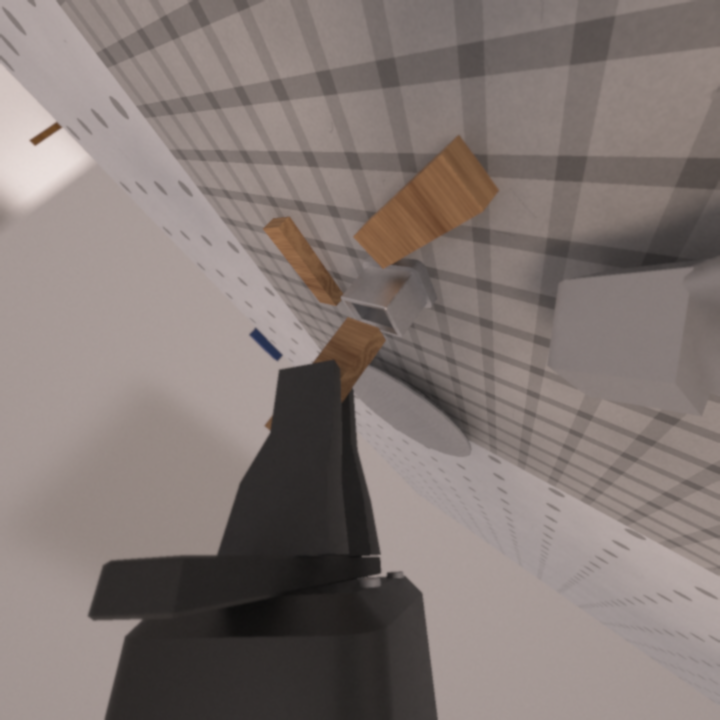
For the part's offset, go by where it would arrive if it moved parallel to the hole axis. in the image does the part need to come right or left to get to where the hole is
left
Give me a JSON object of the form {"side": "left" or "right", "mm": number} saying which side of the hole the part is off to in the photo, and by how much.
{"side": "right", "mm": 1}
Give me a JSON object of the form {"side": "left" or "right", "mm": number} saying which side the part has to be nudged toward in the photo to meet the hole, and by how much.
{"side": "left", "mm": 1}
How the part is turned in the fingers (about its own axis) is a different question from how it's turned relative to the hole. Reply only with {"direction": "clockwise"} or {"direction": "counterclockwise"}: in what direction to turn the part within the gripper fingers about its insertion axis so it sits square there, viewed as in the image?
{"direction": "clockwise"}
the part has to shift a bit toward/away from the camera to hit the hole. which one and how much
away, 2 mm
